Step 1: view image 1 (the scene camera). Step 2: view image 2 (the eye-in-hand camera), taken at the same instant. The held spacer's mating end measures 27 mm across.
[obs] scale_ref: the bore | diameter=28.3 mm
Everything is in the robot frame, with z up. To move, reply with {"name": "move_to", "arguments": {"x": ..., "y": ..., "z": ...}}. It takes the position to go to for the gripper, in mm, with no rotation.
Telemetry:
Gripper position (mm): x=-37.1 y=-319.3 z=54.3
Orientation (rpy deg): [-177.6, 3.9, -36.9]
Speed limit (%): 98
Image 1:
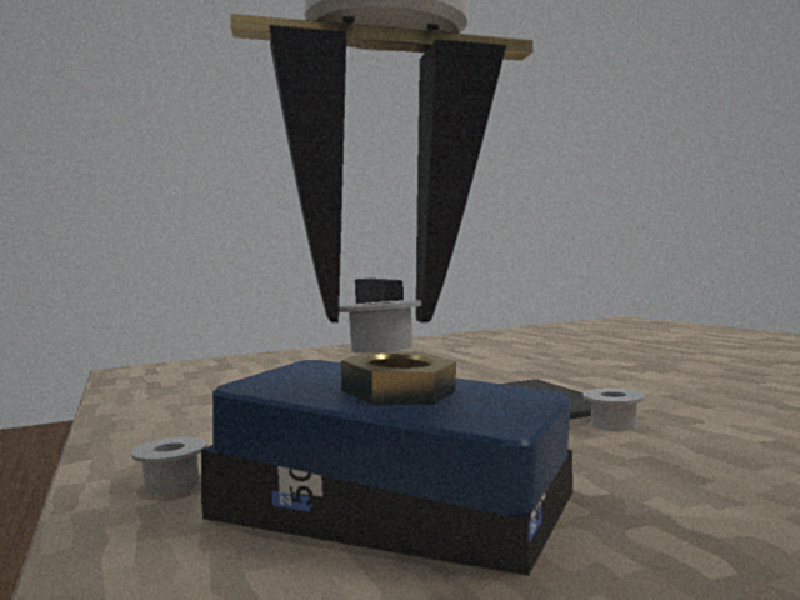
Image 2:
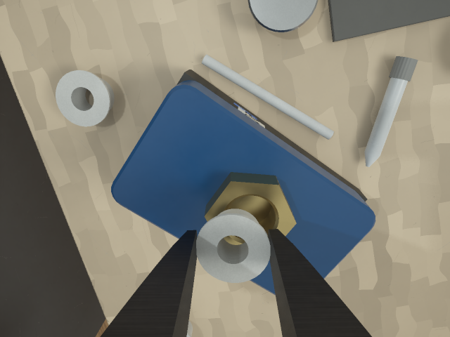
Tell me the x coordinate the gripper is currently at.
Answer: -37.1 mm
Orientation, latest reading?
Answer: [-177.6, 3.9, -36.9]
